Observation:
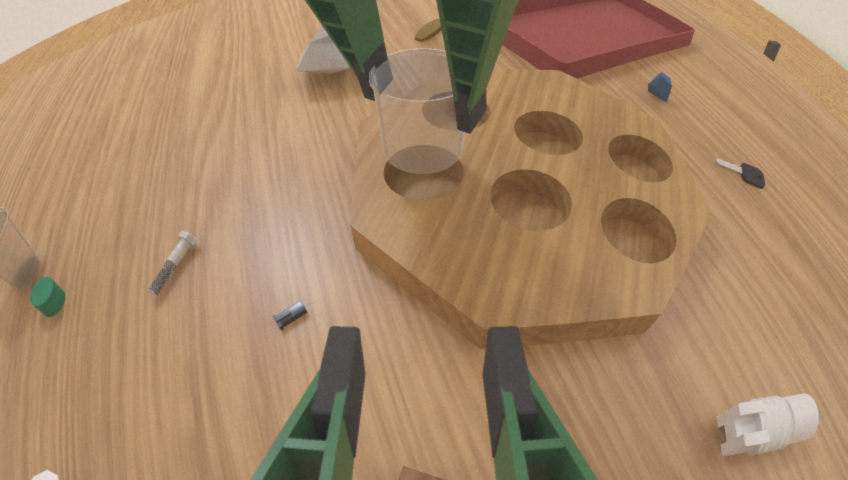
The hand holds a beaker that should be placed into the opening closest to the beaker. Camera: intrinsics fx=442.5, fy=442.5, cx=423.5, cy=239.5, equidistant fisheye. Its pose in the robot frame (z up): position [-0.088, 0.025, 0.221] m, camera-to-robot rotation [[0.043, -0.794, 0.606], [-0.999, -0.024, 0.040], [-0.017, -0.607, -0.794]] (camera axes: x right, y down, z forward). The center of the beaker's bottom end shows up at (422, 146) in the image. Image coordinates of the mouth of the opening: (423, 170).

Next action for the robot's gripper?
It's lined up and straight, so slide it straight in.

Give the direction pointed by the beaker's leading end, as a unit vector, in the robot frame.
[0.00, 0.00, -1.00]

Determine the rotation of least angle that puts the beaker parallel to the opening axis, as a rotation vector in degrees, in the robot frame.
[0, 0, 0]

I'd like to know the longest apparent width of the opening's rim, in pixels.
80 px

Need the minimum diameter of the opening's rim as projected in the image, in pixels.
55 px

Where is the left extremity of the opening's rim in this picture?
(383, 171)

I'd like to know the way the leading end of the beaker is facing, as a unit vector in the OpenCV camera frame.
[0.01, 0.61, 0.79]

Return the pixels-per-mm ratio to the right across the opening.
1.6

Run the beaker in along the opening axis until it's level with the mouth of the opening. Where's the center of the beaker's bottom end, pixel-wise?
(423, 170)
